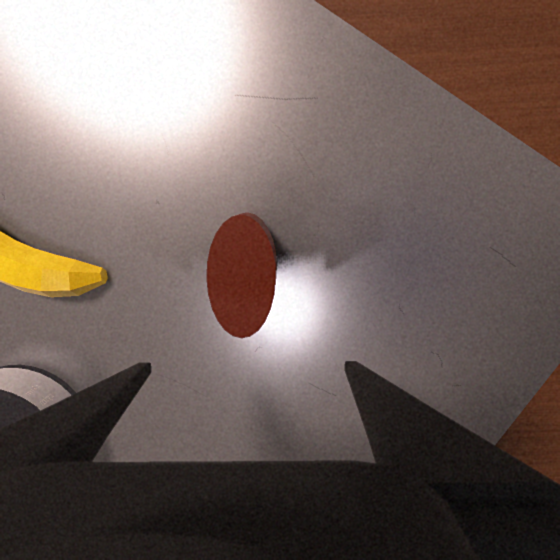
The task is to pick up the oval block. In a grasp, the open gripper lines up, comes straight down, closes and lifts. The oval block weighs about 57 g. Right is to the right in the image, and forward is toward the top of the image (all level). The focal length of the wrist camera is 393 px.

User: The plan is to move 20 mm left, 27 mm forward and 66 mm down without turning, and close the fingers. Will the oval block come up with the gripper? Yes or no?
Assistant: Yes

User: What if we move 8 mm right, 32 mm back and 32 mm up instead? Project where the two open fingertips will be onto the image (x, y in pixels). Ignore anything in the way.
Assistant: (151, 501) and (382, 499)

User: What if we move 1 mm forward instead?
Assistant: (151, 366) and (344, 364)

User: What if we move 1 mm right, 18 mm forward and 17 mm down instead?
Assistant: (164, 311) and (342, 310)
